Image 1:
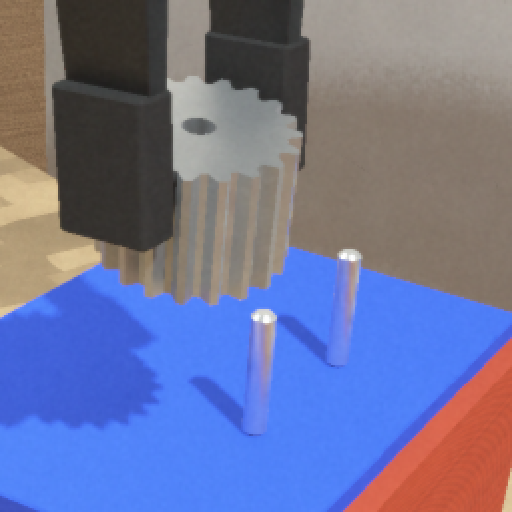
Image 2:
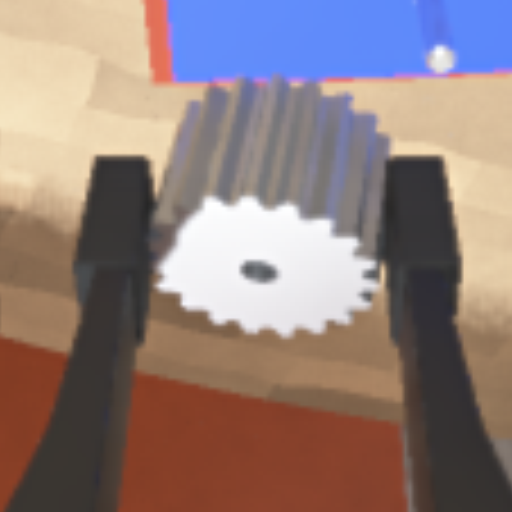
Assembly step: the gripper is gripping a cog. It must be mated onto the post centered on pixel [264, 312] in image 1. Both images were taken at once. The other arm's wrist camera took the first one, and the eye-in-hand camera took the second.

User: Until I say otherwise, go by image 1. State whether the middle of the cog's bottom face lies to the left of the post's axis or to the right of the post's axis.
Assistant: left
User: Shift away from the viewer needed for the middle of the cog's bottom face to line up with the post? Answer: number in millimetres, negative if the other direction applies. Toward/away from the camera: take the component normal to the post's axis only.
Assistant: 21.4
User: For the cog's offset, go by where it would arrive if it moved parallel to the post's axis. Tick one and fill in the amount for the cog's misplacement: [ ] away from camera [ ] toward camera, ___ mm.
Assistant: Toward camera, 21.4 mm
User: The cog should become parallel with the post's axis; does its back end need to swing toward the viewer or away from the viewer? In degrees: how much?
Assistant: away, 11°
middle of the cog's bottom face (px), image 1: (191, 247)
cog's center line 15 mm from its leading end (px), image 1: (196, 166)
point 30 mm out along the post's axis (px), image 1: (278, 156)
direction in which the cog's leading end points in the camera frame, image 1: [-0.10, 0.69, 0.72]
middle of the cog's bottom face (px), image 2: (284, 149)
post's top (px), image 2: (441, 63)
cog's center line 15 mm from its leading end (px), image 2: (267, 230)
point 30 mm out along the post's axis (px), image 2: (464, 195)
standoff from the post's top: 20.8 mm
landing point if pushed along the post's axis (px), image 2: (284, 60)
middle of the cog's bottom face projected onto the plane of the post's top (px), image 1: (185, 359)
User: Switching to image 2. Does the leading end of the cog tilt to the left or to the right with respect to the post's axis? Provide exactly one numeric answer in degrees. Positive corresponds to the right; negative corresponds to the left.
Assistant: 10
